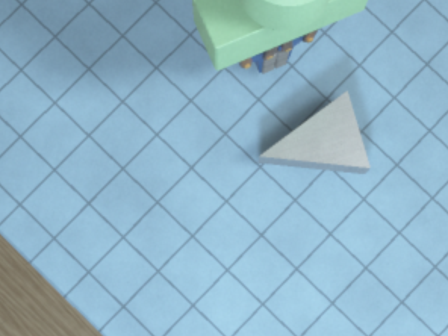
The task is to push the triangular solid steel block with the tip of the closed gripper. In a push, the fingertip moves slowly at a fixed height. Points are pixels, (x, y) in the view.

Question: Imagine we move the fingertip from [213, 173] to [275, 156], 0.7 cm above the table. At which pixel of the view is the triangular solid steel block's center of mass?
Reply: [323, 141]

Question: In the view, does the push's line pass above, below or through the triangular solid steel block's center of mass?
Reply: Through it

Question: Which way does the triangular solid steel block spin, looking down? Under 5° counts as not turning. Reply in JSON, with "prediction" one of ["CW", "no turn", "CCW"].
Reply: {"prediction": "no turn"}
